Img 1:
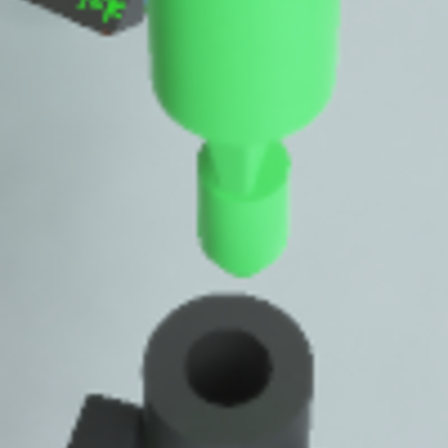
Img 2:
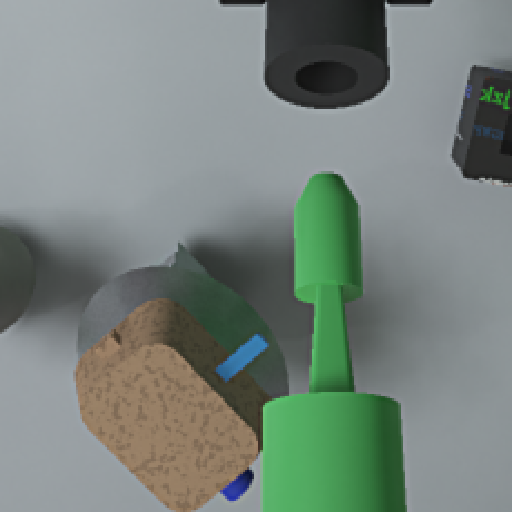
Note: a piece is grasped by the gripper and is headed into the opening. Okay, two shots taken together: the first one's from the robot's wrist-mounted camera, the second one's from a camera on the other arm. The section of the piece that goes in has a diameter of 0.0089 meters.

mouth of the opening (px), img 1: (228, 367)
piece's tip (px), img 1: (243, 257)
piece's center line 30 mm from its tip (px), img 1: (243, 67)
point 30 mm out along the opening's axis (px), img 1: (230, 198)
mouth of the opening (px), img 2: (326, 78)
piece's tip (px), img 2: (326, 179)
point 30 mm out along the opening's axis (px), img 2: (329, 286)
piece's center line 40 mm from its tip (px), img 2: (333, 505)
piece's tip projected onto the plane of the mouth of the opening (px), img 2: (325, 94)
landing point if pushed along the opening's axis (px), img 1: (241, 329)

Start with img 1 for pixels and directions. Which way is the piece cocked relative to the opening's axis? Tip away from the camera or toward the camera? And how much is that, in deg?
0°

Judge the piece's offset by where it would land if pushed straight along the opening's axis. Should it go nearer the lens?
Yes

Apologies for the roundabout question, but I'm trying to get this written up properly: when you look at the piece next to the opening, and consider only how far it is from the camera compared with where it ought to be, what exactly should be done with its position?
Move it closer to the camera

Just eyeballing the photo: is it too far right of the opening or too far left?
It's too far right.
